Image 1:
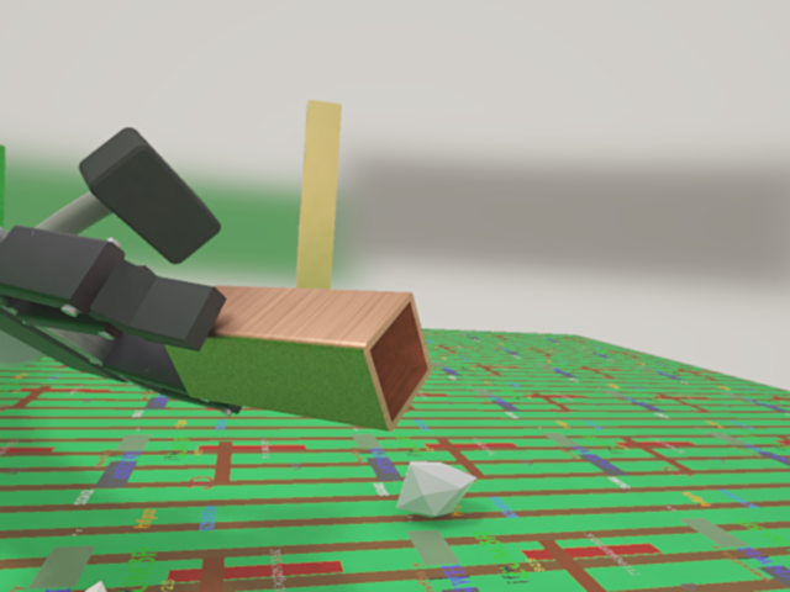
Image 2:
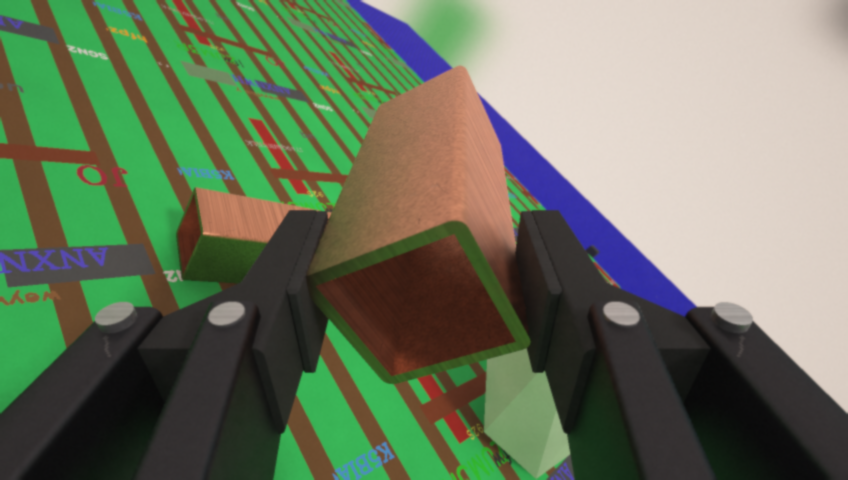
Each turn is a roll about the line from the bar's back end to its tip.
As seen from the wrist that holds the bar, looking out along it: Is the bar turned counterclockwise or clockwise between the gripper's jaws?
counterclockwise

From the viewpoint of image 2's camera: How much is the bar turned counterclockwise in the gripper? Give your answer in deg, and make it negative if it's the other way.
27

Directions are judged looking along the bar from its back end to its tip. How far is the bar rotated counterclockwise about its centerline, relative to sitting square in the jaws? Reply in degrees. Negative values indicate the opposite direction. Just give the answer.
27
